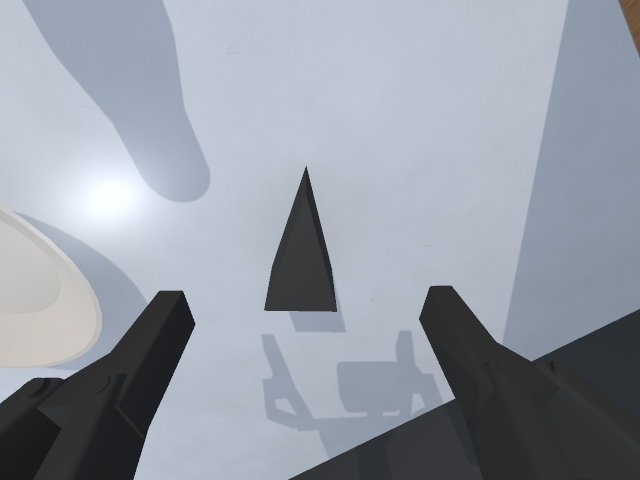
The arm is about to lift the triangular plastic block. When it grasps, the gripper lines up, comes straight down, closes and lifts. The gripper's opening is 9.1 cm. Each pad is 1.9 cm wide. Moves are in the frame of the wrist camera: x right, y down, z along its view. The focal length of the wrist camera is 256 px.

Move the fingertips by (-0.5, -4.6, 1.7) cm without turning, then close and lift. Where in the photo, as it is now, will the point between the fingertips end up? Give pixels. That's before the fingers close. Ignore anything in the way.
(299, 194)

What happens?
It's held firmly, and lifts cleanly.

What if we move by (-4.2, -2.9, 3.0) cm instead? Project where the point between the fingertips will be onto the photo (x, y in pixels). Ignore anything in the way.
(228, 234)
